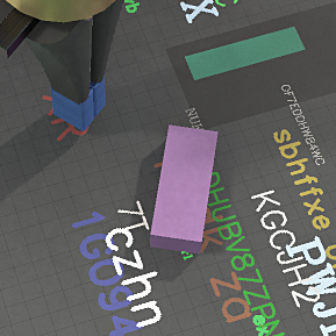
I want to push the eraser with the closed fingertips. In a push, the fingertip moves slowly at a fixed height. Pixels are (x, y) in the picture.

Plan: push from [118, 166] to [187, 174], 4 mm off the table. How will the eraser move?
It slides, and turns clockwise by about 25° (seen from above).
